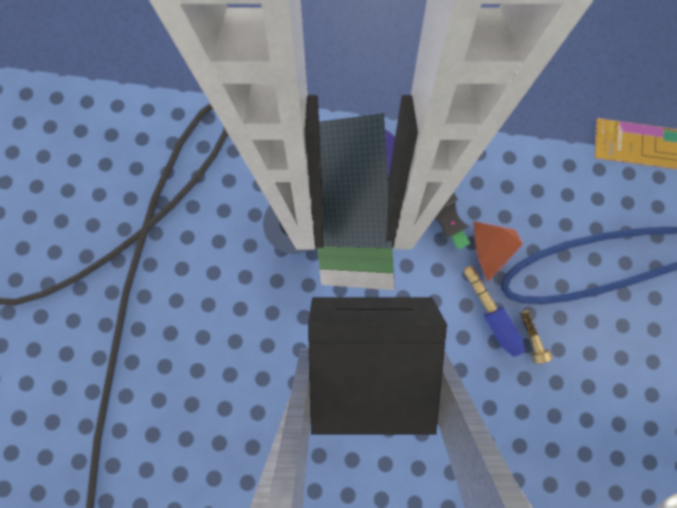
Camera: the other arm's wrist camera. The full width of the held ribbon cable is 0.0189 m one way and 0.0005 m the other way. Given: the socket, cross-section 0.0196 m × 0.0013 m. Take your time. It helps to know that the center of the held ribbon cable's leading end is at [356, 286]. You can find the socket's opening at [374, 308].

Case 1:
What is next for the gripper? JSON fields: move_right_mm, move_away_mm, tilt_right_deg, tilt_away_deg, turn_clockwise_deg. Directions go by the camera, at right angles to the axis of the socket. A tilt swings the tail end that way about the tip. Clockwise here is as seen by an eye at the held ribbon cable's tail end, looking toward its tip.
{"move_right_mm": 4.6, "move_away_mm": 4.5, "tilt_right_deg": 6, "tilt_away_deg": -1, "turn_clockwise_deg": -24}
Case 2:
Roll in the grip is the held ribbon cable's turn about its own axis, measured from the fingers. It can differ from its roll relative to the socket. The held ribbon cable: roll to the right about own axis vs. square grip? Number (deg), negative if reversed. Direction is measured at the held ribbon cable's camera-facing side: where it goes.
-24
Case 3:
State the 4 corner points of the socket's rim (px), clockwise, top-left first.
[336, 307], [412, 307], [413, 309], [336, 309]
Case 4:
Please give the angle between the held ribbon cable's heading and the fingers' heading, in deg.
41°
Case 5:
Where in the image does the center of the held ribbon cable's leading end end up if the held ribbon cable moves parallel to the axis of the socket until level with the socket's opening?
[356, 316]
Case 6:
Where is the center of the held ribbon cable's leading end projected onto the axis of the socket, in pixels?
[375, 280]
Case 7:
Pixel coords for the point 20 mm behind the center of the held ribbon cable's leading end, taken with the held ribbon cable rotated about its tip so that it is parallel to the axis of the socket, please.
[358, 204]
